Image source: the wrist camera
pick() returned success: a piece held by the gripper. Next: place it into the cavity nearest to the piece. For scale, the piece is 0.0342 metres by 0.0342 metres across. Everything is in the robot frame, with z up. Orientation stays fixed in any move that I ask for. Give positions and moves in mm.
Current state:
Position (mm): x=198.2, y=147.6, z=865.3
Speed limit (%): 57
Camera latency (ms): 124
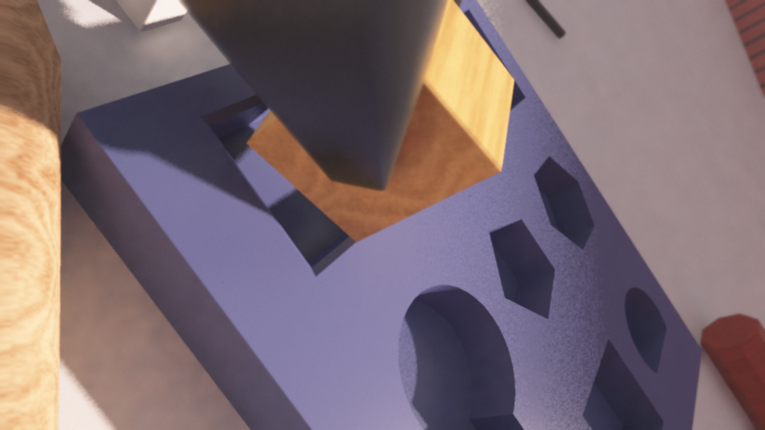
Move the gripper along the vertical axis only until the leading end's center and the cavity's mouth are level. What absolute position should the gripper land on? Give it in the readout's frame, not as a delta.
x=198.2, y=147.6, z=859.8
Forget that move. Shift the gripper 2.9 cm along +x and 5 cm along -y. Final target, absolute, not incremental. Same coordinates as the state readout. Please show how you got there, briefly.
Now at x=198.2, y=147.6, z=865.3
Move by x=29.0, y=-50.0, z=0.0
x: 198.2 + 29.0 = 227.2
y: 147.6 - 50.0 = 97.6
z: 865.3 + 0.0 = 865.3
Answer: x=227.2, y=97.6, z=865.3
